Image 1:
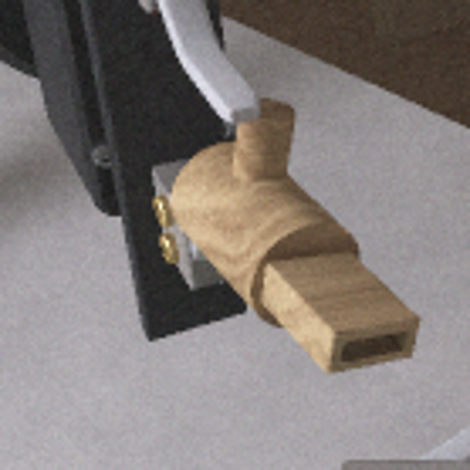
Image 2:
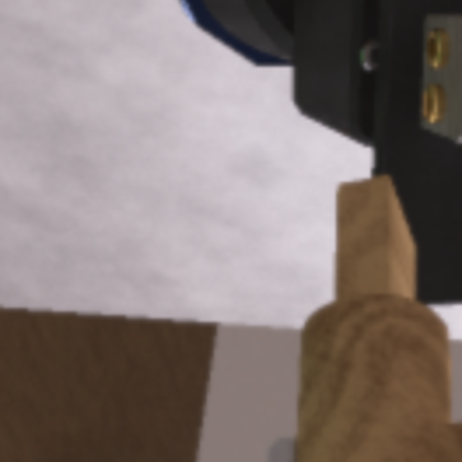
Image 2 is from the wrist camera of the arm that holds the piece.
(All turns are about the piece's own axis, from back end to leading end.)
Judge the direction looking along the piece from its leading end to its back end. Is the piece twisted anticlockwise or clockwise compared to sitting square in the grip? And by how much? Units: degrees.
clockwise, 14°
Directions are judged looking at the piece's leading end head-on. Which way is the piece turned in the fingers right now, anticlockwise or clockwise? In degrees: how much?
clockwise, 14°
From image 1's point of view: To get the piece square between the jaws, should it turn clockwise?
no
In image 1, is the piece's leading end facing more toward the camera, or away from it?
toward
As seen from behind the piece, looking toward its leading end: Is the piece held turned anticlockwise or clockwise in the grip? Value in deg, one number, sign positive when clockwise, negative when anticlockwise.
-14
